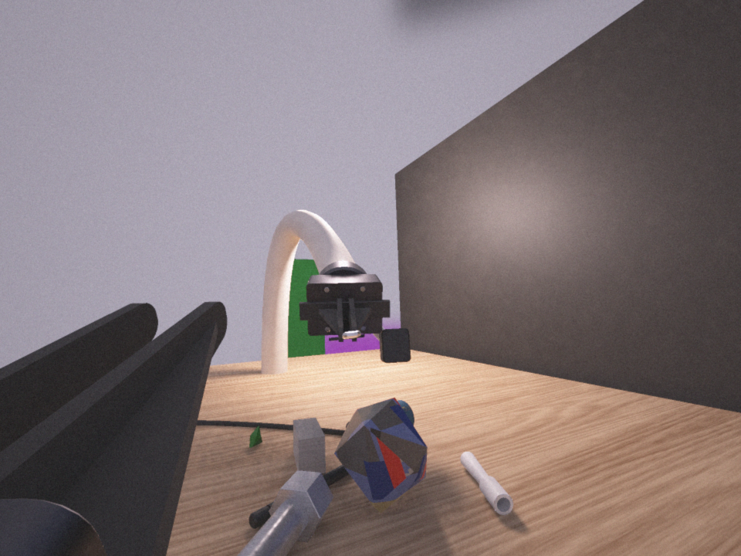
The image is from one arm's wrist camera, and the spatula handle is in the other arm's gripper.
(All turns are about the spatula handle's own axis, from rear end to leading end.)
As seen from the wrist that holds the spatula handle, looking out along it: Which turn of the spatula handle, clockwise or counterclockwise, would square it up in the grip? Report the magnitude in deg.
Counterclockwise, 4°
